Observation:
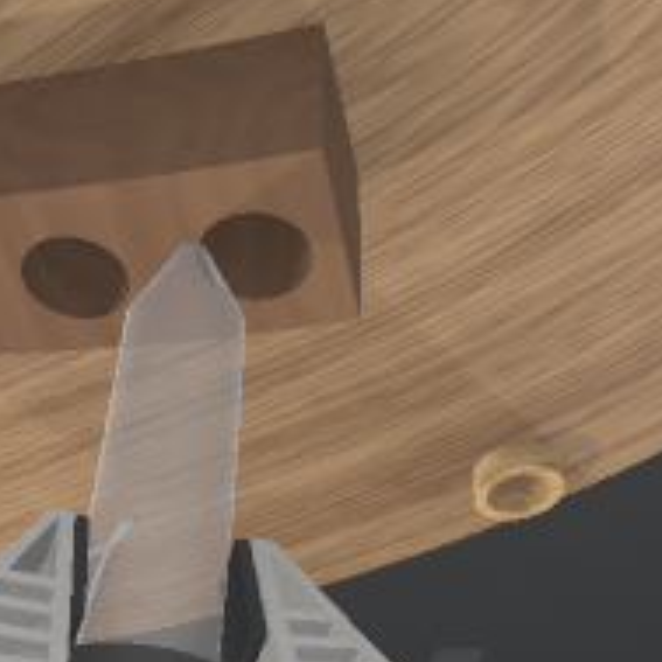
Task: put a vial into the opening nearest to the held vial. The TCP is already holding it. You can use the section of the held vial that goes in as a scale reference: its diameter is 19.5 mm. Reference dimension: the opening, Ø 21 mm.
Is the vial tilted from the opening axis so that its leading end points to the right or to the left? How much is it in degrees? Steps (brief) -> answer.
Leading end at [192, 252]
50 mm back along its center line: [164, 486]
If it were straight, that would be at [142, 472]
The difference has a component of 24.5 px to the right
At about 7.18 px/mm, that's 24.5 / 7.18 = 3.4 mm
Its back end leans asin(3.4 / 50) = 4° that way, so its leading end points to the left
Final answer: 4° left
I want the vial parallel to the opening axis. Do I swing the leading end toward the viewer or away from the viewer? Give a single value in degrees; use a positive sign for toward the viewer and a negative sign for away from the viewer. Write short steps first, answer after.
Leading end at [192, 252]
50 mm back along its center line: [164, 486]
If it were straight, that would be at [142, 472]
The difference has a component of 11.4 px away from the viewer
At about 4.1 px/mm, that's 11.4 / 4.1 = 2.8 mm
Its back end leans asin(2.8 / 50) = 3° that way, so its leading end points toward the viewer
Final answer: -3
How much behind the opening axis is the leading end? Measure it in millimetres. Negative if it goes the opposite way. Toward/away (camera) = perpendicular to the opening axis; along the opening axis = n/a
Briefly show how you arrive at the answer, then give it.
Leading end at [192, 252], opening at [254, 257]
Gap along the axis ≈ 3.2 mm
Pushed straight in, it lands at [195, 241]
Its miss has a component of 8.6 px toward the viewer
Scale that way ≈ 4.23 px/mm
Offset = 8.6 / 4.23 = 2.0 mm
Final answer: -2.0
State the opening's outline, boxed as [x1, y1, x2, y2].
[196, 212, 313, 300]
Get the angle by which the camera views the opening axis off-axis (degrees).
40
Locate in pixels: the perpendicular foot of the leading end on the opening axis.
[253, 269]
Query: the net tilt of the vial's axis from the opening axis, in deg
5
